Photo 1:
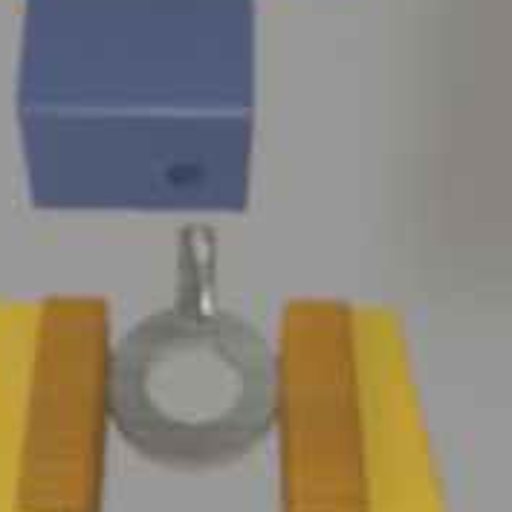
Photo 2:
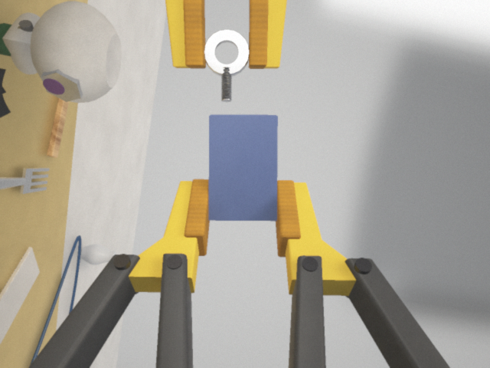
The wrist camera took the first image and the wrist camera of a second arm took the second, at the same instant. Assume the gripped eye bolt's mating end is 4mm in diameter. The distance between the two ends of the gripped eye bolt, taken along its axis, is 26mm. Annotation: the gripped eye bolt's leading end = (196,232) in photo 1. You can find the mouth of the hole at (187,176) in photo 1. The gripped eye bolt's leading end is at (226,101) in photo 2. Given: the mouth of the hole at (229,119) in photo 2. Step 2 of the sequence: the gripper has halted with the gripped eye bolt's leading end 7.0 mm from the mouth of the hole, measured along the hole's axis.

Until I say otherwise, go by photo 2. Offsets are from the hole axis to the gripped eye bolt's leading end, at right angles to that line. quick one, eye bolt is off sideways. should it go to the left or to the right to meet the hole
to the right
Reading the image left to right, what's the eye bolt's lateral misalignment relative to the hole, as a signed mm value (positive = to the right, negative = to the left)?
-1 mm
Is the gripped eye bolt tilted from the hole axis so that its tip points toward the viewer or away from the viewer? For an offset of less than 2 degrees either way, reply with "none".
none
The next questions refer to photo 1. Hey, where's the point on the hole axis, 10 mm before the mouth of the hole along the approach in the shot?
(185,256)
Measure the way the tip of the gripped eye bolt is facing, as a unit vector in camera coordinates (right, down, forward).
[0.02, -0.88, 0.48]
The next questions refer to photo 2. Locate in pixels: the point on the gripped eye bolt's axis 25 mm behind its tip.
(226,33)
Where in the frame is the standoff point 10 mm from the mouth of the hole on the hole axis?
(229,93)
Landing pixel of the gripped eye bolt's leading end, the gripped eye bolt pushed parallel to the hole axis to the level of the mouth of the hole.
(226,119)
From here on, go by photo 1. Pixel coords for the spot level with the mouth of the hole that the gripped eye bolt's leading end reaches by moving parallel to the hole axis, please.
(197,176)
